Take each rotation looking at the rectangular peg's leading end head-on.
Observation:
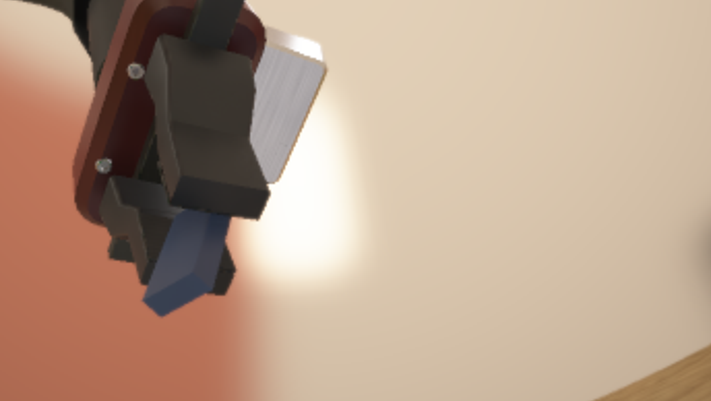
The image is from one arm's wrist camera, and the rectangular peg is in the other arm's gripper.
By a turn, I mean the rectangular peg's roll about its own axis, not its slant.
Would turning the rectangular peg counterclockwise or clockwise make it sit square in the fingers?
counterclockwise
